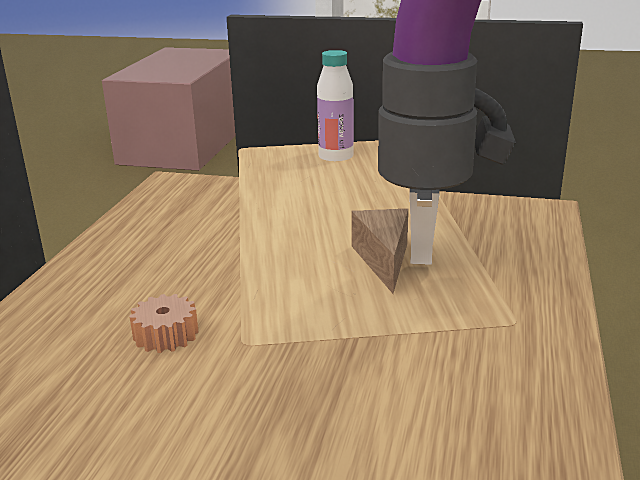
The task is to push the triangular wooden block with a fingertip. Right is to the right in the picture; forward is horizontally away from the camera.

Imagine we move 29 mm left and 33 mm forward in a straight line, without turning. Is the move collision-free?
No
